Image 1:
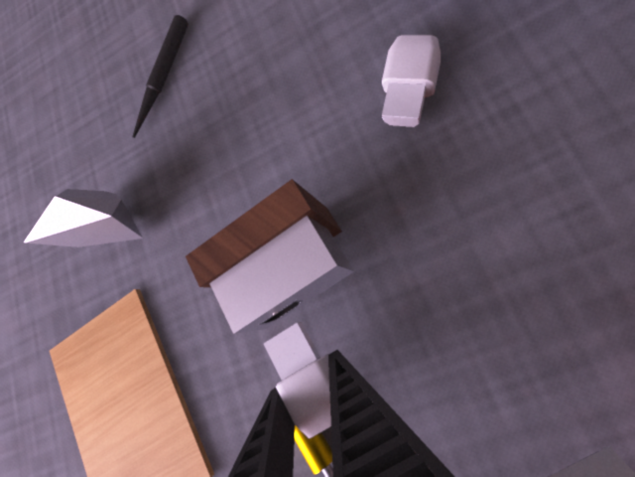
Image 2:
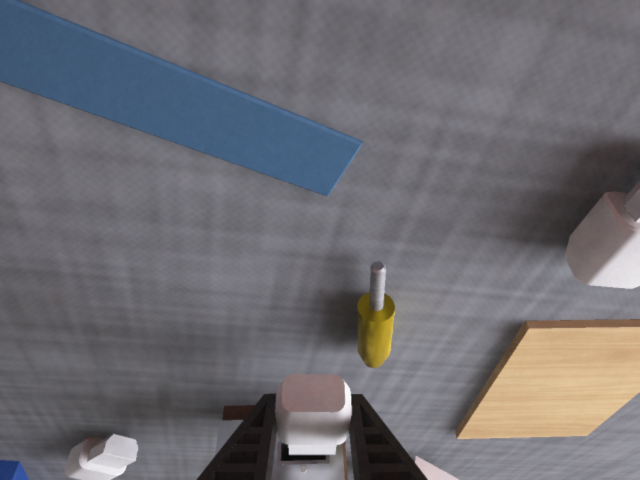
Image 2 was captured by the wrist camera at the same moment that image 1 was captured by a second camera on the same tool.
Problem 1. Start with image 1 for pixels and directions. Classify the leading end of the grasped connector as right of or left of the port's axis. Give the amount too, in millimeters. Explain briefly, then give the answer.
Leading end at (284, 332), port at (283, 312)
Gap along the axis ≈ 6.6 mm
Pushed straight in, it lands at (276, 316)
Its miss has a component of 8.2 px left
Scale that way ≈ 2.68 px/mm
Offset = 8.2 / 2.68 = 3.1 mm
=> Left, 3.1 mm

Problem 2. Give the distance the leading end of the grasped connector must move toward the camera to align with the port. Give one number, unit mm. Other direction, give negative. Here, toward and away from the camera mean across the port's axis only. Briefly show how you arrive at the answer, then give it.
Image 1: leading end at (284, 332), port at (283, 312)
Image 2: leading end at (312, 441), port at (303, 446)
Let g be the gap along the axis, d the offset away from image 1's camera, and s the offset to the right in image 1
s ≈ -3.1 mm
In image 1 it looks 6.6 mm out along the axis: 0.98 g + 0.18 d = 6.6
In image 2 it looks 1.6 mm out along the axis: 0.33 g + 0.87 d + 0.36 s = 1.6
Solving: g = 6.6 mm, d = 0.6 mm
=> 0.6
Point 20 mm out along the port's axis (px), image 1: (308, 360)
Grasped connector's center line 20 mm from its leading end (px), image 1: (310, 381)
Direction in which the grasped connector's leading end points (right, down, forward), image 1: [-0.49, -0.82, 0.29]
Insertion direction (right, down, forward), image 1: [-0.49, -0.82, 0.30]
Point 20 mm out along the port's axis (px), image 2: (302, 423)
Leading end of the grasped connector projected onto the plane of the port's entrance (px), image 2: (312, 448)
